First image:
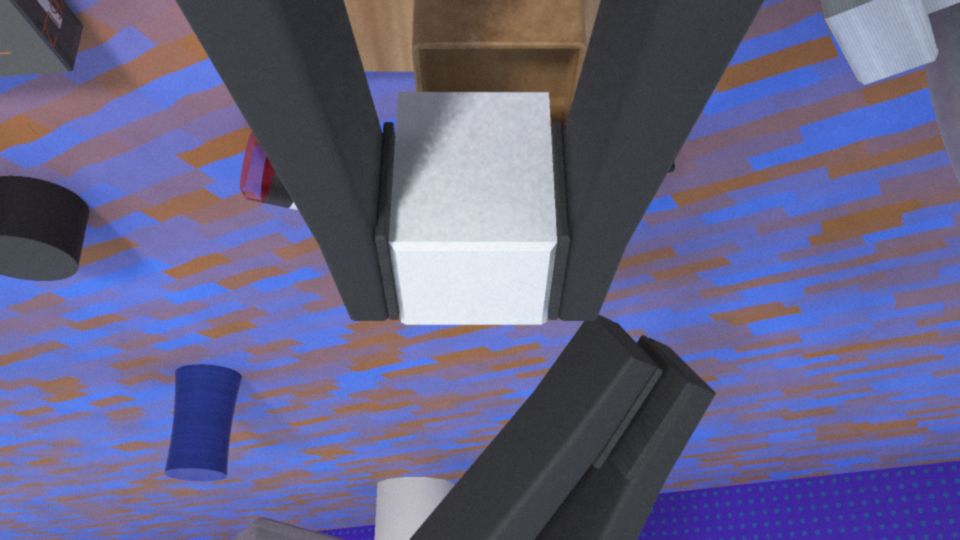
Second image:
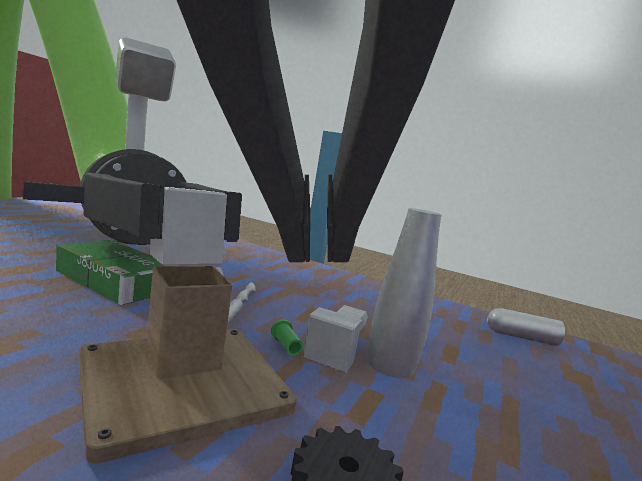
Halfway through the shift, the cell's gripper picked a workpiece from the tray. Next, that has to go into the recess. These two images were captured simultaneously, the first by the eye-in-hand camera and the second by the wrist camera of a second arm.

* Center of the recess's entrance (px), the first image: (497, 97)
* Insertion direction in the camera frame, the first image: [0.00, -0.91, 0.42]
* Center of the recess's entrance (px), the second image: (192, 274)
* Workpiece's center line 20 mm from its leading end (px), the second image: (187, 216)
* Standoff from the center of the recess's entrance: 8 mm
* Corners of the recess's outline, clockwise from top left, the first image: (418, 48), (580, 48), (565, 138), (426, 138)
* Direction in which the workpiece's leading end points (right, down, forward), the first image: [0.00, -0.85, 0.52]
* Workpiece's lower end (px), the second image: (185, 260)
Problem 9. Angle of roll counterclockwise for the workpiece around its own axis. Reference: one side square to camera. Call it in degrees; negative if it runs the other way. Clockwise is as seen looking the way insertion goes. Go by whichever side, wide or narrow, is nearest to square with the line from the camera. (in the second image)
15.2
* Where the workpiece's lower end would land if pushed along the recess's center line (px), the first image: (473, 101)
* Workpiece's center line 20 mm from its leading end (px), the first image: (473, 228)
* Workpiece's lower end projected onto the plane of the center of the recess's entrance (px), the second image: (183, 276)
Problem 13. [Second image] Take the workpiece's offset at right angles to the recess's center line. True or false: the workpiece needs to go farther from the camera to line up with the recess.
True
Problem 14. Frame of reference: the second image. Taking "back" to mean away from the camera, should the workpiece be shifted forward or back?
back
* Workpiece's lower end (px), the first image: (473, 136)
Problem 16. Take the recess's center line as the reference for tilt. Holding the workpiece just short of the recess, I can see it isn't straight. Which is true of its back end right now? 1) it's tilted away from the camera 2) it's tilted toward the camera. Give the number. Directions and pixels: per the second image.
1
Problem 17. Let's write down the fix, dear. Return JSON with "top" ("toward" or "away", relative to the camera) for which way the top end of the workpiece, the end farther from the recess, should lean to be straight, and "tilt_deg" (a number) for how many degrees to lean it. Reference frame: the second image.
{"top": "toward", "tilt_deg": 6.3}
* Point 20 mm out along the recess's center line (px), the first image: (499, 192)
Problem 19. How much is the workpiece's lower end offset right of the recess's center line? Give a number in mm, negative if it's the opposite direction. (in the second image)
-4
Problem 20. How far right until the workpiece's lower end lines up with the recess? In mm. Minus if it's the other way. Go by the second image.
4
